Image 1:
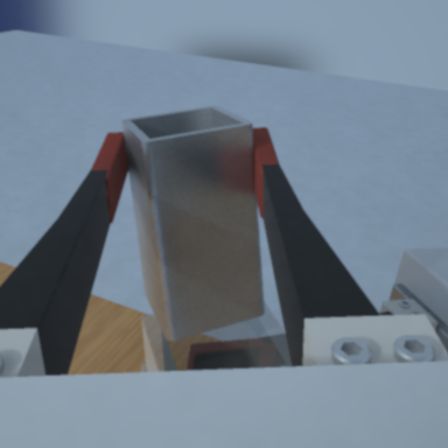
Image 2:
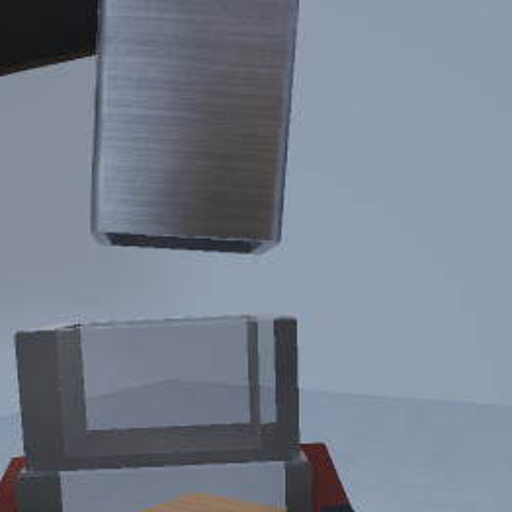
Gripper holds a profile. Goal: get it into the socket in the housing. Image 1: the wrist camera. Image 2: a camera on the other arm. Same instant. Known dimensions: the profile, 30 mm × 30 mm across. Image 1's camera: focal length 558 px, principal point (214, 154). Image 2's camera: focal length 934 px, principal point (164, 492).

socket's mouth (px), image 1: (220, 341)
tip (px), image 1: (202, 302)
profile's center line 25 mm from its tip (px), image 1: (194, 227)
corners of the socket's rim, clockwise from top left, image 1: (160, 322), (248, 302), (286, 363), (184, 390)
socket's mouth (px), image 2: (159, 321)
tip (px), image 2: (182, 243)
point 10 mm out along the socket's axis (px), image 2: (156, 260)
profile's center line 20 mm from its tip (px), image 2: (190, 119)
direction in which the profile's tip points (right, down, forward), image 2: [-0.06, 0.98, 0.18]
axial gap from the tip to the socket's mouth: 12.6 mm
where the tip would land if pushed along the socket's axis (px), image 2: (186, 319)
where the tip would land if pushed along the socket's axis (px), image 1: (203, 335)
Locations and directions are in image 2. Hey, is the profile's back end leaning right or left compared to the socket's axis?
right
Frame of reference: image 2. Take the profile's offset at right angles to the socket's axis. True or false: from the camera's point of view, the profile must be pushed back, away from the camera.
False
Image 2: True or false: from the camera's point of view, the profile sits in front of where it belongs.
False
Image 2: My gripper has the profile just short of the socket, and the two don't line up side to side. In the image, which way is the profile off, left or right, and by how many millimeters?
Right, 4.5 mm
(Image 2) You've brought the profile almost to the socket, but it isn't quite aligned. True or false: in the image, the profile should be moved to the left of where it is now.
True
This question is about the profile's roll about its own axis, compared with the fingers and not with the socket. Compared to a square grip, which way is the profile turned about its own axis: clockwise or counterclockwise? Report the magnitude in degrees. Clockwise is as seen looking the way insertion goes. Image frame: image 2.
19° counterclockwise
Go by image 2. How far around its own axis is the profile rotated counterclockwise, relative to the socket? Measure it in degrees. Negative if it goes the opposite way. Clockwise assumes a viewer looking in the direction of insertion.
+2
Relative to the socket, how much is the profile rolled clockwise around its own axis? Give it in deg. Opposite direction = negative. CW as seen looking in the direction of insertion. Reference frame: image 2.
-2
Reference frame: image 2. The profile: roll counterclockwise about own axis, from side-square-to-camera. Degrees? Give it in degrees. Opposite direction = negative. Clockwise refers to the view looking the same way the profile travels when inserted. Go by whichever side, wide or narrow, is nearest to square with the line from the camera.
+1
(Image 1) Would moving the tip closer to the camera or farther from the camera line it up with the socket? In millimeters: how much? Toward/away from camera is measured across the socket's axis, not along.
3.2 mm closer
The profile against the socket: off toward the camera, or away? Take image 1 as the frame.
away
